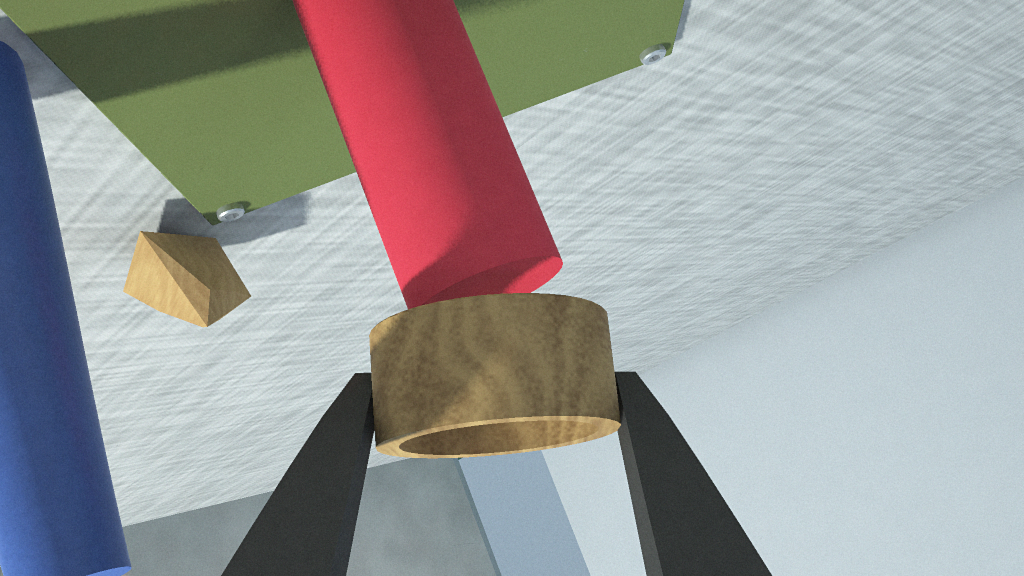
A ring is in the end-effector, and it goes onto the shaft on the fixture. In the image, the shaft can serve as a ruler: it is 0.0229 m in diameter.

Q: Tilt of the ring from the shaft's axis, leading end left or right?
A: Right
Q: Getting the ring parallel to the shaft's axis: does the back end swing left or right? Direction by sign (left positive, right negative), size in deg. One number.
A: -15.8
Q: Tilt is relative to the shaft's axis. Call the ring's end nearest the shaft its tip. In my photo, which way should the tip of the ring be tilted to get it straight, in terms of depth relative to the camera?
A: Toward the camera
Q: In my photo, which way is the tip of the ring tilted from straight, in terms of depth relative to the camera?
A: Away from the camera
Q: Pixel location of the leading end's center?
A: (488, 326)
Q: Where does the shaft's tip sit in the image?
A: (488, 292)
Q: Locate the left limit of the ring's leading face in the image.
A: (371, 339)
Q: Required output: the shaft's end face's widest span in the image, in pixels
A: 161 px
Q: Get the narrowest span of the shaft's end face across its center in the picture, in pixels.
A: 40 px
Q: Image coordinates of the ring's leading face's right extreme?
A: (607, 313)
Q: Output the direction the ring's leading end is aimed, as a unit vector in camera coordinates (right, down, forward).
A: [-0.09, -0.96, 0.28]
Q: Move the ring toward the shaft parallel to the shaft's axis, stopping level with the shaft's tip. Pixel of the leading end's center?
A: (477, 296)
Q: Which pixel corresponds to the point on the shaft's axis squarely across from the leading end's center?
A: (500, 322)
